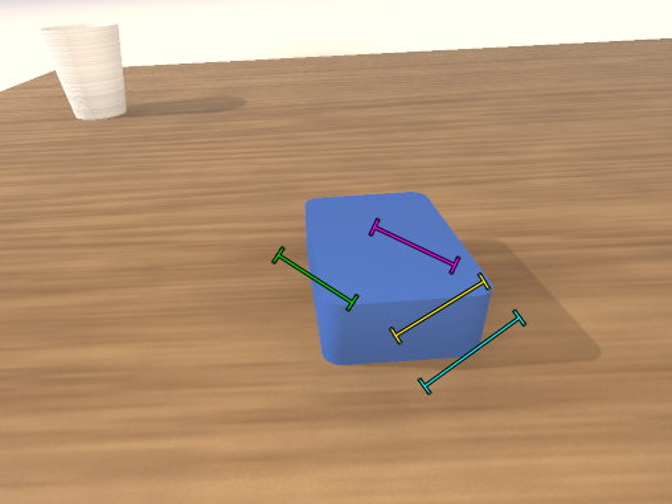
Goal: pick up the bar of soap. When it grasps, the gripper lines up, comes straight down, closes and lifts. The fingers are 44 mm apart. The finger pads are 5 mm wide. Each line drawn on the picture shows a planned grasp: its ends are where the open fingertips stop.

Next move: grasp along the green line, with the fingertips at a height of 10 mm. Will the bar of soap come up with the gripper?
No.
